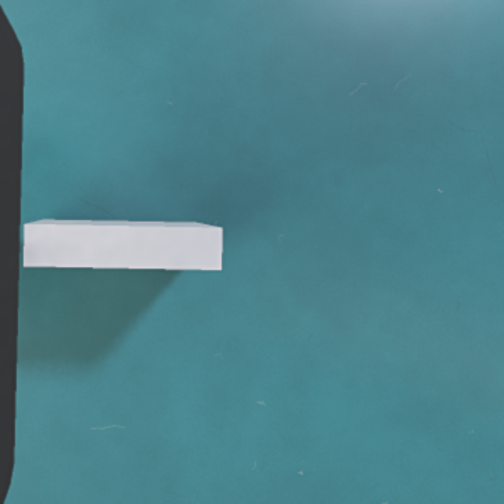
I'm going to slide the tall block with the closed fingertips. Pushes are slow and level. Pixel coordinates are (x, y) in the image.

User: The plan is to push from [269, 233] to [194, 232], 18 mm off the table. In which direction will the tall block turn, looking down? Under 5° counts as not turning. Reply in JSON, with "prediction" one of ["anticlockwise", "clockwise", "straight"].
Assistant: {"prediction": "straight"}
